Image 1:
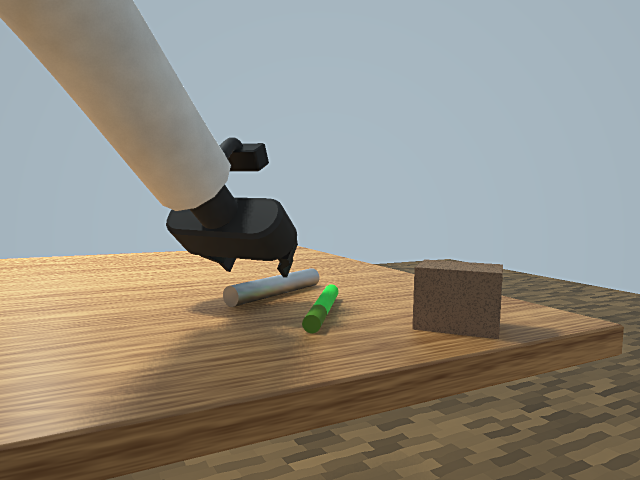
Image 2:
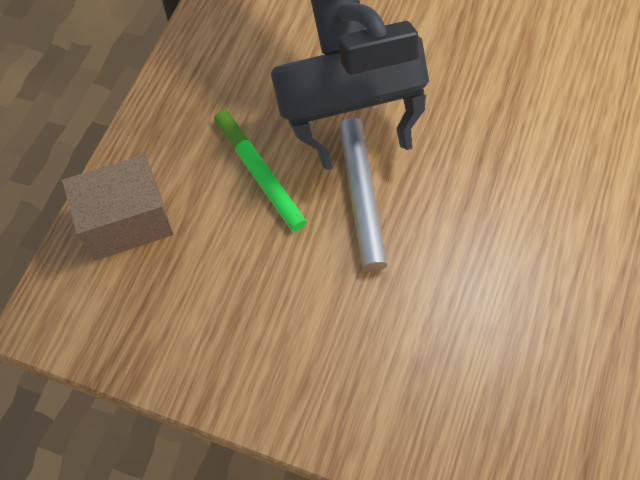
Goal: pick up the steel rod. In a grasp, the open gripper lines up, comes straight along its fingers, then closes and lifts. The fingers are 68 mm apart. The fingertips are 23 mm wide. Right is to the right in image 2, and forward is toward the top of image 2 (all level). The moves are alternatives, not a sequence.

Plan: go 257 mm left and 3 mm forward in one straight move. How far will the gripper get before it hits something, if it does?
About 154 mm

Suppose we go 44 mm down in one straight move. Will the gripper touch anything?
Yes.

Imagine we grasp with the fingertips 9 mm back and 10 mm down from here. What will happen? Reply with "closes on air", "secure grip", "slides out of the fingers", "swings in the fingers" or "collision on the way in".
slides out of the fingers

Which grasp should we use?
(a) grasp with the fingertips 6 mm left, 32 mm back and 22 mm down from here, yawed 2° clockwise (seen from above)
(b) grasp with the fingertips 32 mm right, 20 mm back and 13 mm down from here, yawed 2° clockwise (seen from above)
(a)

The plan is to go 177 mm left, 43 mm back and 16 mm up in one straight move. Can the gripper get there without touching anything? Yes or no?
No
